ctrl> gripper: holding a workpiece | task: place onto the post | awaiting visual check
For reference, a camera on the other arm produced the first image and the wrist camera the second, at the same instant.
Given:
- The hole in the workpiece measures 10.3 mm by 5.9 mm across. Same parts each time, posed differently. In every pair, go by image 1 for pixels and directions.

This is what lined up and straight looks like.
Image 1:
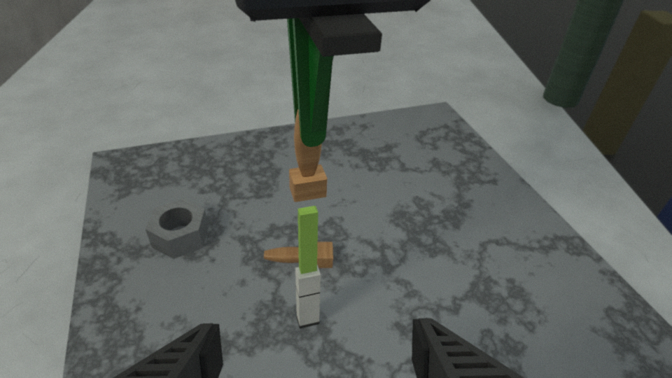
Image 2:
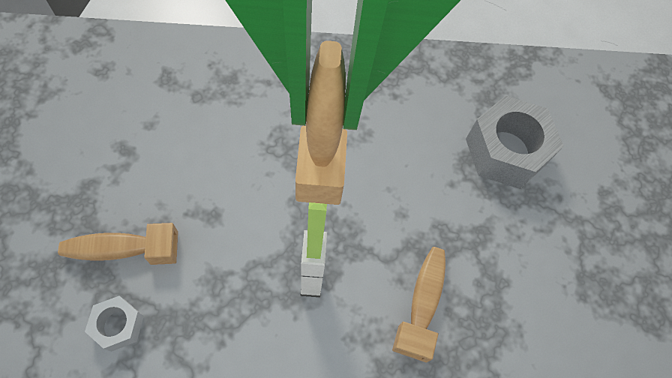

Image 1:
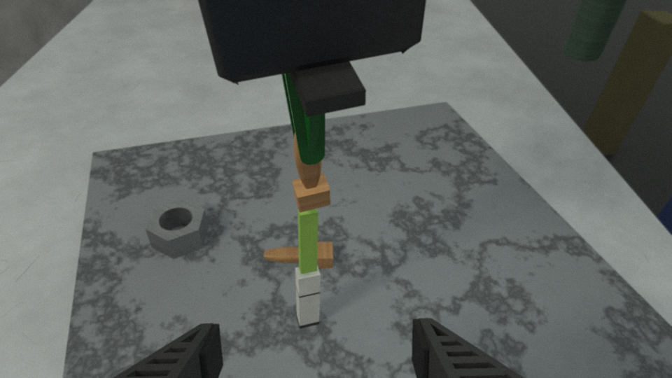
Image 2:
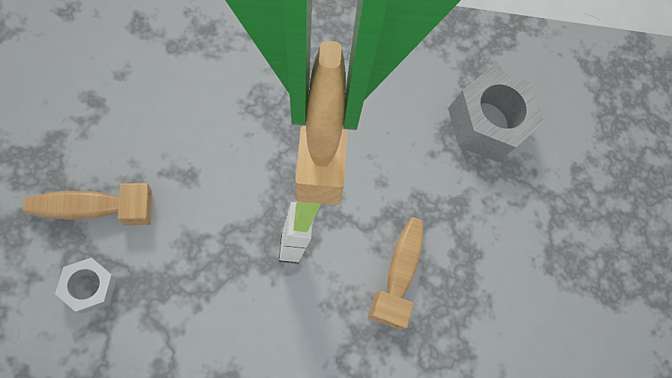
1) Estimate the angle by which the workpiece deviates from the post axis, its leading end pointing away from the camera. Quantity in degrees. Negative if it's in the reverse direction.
7
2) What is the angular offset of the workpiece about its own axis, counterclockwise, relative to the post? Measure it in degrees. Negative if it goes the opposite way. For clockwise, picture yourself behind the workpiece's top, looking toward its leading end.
0
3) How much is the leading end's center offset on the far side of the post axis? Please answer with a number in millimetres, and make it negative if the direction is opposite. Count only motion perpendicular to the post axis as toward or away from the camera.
0
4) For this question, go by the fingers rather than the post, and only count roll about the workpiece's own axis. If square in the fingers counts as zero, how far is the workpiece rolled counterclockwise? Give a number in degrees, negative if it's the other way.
0

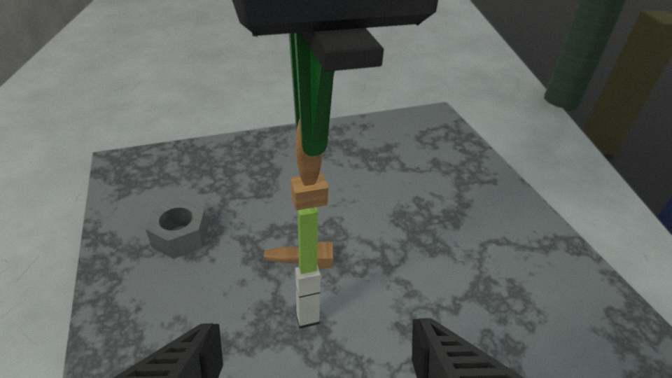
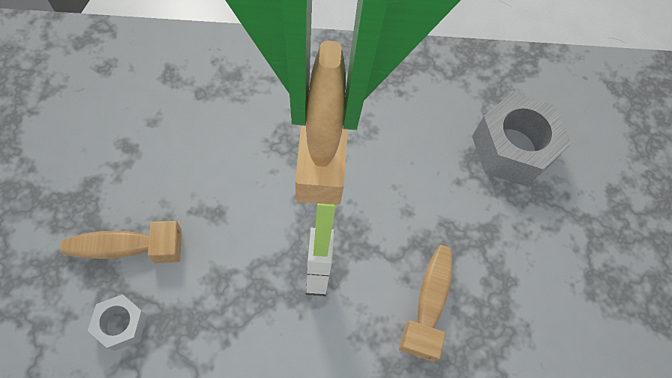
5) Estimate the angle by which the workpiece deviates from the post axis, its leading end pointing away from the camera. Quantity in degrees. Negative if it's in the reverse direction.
0
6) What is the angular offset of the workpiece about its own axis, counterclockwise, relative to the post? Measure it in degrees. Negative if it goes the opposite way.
0
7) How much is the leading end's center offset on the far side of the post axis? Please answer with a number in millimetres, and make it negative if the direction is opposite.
-2
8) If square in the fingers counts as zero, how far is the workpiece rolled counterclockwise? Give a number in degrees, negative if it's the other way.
0

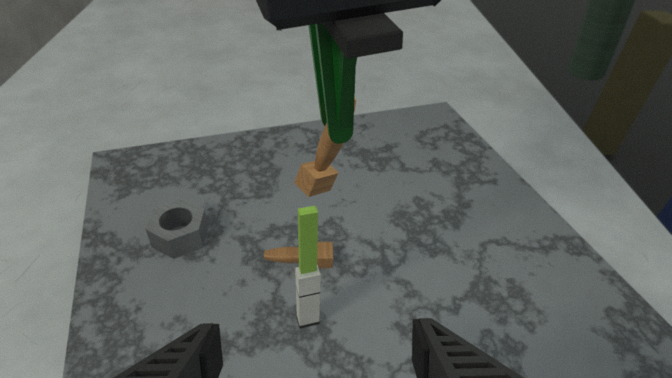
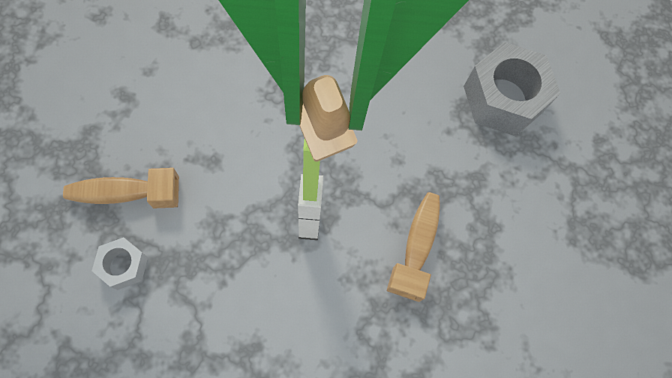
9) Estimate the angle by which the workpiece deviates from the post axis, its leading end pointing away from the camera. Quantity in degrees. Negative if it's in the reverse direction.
-5
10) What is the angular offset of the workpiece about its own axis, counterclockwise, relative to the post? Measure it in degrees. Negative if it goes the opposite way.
27
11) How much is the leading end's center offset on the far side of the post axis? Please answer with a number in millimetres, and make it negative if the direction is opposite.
3
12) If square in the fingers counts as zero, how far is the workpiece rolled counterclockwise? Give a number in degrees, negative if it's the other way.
27

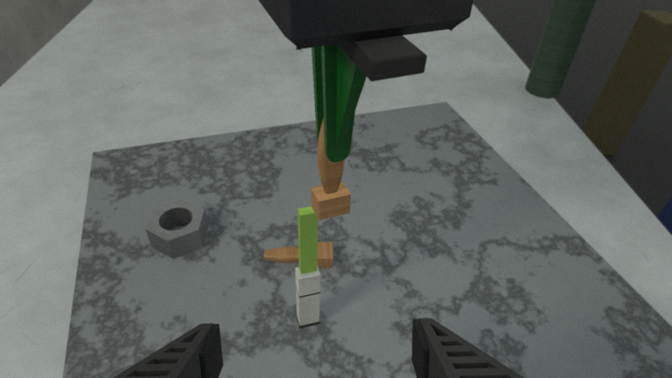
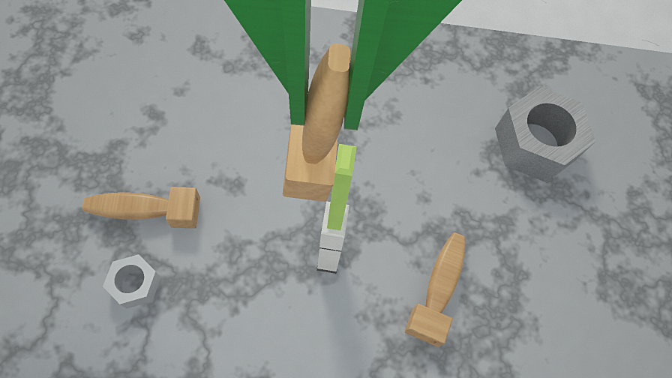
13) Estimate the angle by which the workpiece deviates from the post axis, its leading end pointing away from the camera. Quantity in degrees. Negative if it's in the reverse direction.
-6
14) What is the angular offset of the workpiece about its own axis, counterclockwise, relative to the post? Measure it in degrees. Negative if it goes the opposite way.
5
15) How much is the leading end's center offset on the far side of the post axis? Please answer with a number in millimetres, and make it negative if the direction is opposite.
-7
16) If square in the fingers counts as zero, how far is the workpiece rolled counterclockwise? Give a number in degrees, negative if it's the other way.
0
